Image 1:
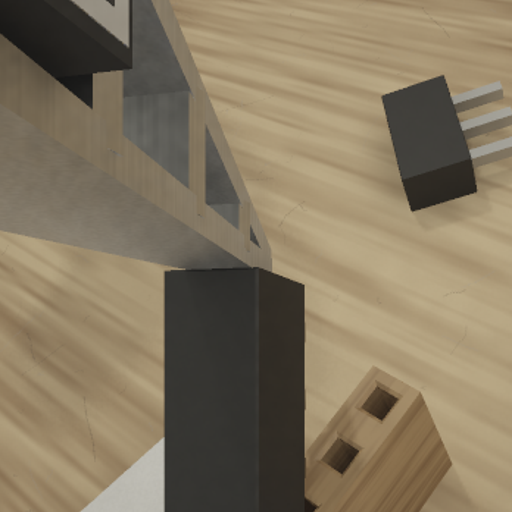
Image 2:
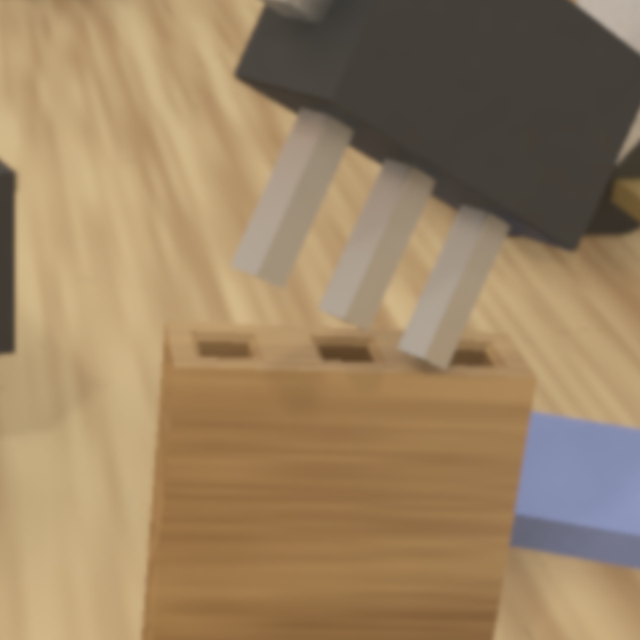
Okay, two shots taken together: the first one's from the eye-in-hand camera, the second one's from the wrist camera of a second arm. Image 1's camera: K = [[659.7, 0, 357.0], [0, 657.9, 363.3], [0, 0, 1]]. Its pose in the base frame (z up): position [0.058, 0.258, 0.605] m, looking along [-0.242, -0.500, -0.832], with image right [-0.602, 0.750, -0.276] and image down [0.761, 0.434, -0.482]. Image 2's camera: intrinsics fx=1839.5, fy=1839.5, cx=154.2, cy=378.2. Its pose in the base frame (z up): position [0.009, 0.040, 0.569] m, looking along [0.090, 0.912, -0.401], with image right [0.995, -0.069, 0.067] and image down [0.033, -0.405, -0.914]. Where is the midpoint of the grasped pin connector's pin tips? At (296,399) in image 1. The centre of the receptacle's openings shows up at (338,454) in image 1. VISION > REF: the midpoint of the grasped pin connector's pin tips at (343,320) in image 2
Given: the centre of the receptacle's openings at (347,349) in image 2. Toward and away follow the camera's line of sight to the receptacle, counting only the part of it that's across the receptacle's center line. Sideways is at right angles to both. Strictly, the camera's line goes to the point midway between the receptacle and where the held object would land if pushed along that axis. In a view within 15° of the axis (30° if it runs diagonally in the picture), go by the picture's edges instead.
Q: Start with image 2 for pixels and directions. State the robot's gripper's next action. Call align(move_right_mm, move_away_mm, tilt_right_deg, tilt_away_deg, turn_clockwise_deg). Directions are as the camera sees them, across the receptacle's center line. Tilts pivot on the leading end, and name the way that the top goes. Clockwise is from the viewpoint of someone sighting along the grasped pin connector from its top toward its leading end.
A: align(0.7, 10.1, -17, -24, 31)

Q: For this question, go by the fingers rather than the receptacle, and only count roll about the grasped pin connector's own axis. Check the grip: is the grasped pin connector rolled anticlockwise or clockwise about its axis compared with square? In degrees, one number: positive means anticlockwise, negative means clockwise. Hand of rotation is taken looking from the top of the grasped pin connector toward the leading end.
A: 0.0
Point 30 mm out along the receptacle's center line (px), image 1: (274,375)
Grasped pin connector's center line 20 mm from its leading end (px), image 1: (253,406)
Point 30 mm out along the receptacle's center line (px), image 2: (383,47)
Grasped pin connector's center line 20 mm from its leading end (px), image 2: (432,120)
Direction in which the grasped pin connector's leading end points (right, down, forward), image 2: [-0.41, 0.91, 0.03]
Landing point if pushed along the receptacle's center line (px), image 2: (335,388)
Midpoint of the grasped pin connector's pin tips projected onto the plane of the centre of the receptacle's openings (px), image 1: (309,415)

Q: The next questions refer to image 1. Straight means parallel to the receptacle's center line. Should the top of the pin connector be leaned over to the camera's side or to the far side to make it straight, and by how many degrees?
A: To the far side, 24.6 degrees.

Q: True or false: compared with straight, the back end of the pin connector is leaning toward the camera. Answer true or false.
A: true
